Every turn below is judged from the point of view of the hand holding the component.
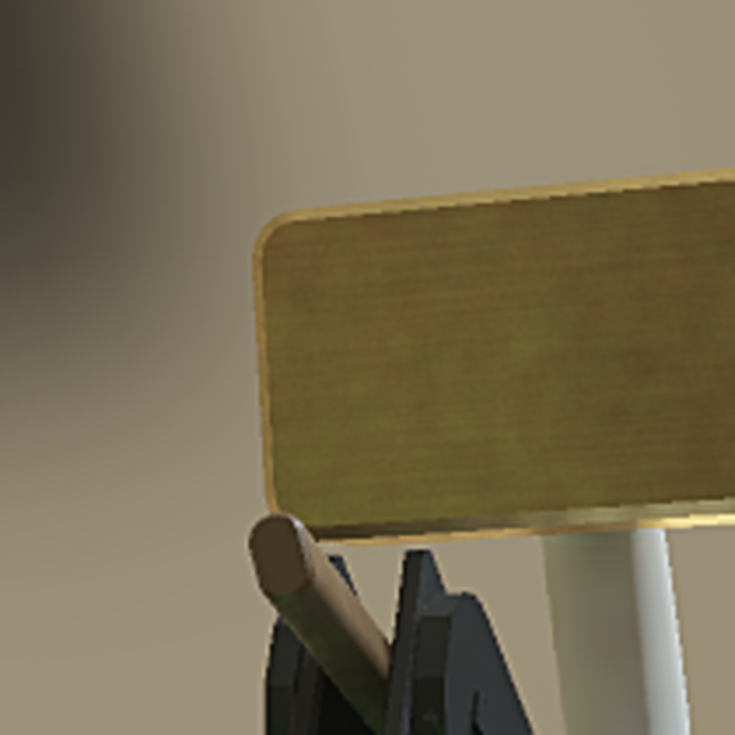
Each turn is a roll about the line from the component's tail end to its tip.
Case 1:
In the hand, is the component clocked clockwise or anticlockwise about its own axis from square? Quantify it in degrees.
17° clockwise
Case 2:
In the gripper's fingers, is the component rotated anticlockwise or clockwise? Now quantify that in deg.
17° clockwise
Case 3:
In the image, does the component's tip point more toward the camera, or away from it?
toward
